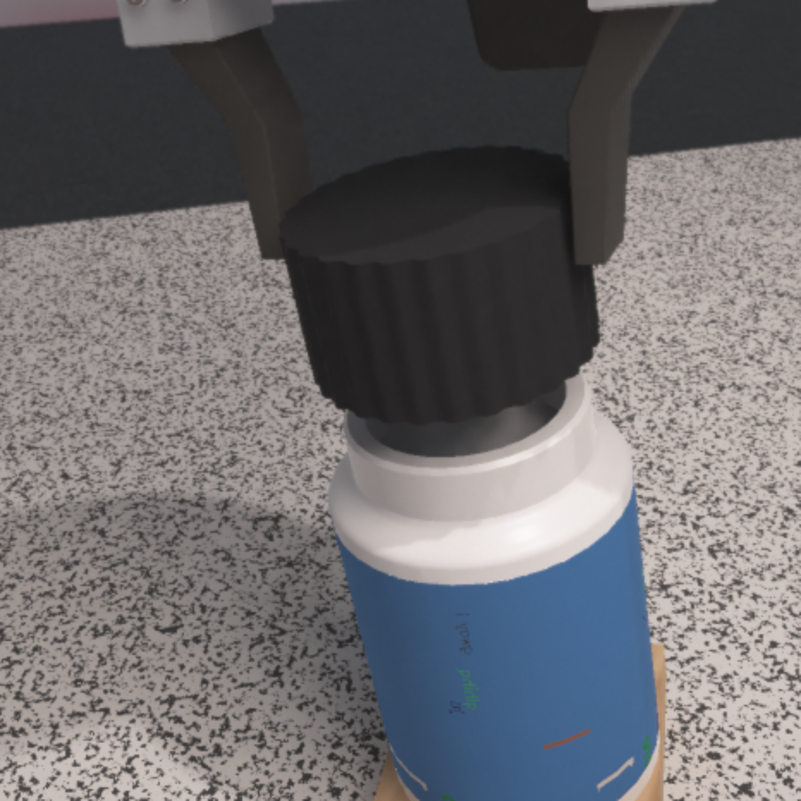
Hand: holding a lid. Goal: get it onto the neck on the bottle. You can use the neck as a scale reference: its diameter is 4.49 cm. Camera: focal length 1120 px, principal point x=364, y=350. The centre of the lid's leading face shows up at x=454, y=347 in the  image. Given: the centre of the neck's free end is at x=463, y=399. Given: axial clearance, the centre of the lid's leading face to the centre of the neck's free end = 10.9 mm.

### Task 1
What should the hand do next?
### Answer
It's lined up and straight, so guide it straight on.
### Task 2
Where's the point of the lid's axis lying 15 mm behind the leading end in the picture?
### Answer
x=440, y=269
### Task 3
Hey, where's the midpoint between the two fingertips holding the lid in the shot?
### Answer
x=436, y=248
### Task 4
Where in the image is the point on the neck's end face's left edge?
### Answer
x=346, y=419
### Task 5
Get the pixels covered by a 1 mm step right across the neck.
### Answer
5.6
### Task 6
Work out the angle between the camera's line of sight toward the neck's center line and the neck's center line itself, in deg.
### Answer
60°
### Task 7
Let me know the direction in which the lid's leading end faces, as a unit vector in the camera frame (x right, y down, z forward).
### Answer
[0.19, 0.87, 0.45]
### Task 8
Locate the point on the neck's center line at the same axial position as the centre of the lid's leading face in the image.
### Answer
x=454, y=346
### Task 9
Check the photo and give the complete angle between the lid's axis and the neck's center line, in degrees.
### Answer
0°
